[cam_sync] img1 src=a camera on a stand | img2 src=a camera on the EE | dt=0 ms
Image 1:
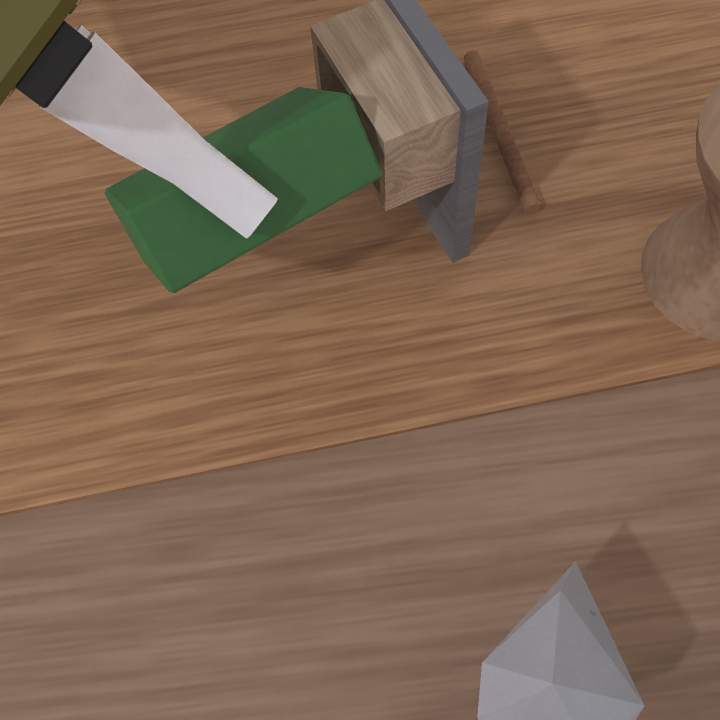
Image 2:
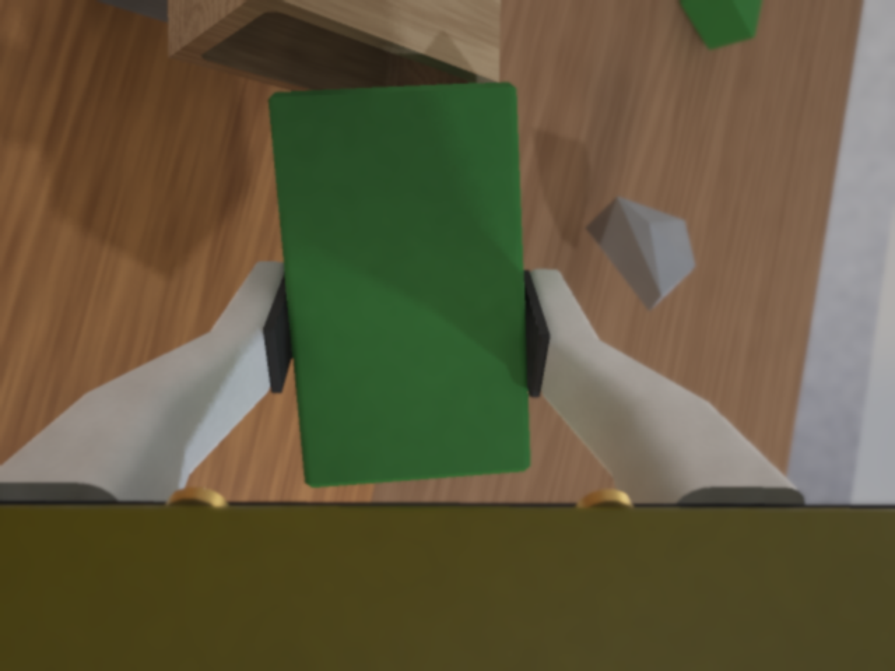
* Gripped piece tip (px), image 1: [340, 128]
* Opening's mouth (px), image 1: [348, 120]
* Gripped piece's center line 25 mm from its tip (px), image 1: [254, 175]
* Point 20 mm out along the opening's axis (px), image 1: [277, 149]
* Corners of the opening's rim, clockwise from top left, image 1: [316, 42], [378, 141], [380, 196], [322, 101]
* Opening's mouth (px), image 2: [340, 70]
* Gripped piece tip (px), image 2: [394, 102]
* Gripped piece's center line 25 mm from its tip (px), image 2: [405, 264]
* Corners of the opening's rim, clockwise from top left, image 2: [196, 57], [270, 8], [472, 82], [386, 110]
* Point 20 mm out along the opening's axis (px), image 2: [340, 201]
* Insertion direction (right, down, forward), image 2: [0.02, -1.00, -0.06]
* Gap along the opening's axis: 4.8 mm
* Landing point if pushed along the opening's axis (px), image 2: [395, 71]
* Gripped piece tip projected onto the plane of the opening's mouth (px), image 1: [358, 121]
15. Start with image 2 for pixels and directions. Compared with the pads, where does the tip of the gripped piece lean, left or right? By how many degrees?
Left, 5.0°
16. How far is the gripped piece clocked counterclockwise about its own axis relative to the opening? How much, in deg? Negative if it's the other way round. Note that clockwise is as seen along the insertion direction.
40.3
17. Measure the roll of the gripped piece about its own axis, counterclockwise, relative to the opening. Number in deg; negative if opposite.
40.3
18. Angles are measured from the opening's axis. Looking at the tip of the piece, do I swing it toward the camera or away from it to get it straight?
Away
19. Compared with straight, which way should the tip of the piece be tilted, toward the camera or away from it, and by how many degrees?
Away from the camera, 4.6°
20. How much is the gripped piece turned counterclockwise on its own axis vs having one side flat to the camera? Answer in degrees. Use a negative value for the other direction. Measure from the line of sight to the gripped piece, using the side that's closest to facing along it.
0.4
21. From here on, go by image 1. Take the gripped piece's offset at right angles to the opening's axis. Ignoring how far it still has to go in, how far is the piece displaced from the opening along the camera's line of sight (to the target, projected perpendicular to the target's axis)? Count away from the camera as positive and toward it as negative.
-8.3 mm
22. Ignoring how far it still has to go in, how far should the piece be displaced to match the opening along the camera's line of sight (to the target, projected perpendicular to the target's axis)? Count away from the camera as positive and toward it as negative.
+8.3 mm
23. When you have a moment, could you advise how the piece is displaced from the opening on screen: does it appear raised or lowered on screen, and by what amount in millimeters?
Lowered, 1.3 mm
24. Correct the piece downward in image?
No
